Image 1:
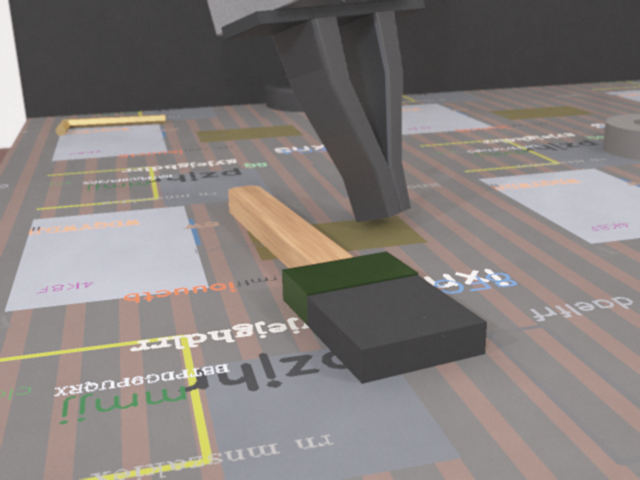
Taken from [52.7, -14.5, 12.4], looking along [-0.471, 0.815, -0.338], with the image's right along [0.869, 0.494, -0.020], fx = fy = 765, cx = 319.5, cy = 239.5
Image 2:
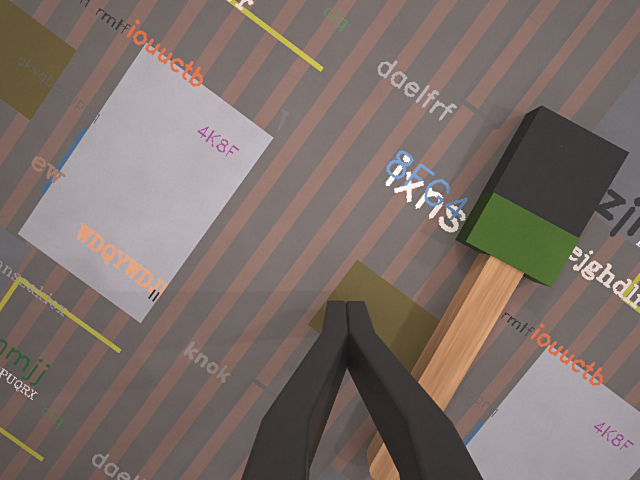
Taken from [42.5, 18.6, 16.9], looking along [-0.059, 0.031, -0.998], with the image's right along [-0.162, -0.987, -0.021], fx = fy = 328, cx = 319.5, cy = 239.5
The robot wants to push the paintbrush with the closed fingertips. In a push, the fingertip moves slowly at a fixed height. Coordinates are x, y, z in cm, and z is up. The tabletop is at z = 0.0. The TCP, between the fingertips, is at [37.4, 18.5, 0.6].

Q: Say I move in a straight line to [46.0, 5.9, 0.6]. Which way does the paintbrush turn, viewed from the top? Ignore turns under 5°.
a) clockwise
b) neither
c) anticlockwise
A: a

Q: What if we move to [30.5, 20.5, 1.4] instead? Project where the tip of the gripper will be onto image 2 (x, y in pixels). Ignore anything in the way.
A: [327, 467]

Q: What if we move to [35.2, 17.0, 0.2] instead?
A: [379, 354]

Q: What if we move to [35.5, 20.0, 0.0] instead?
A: [321, 355]

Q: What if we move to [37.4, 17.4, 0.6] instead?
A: [367, 316]
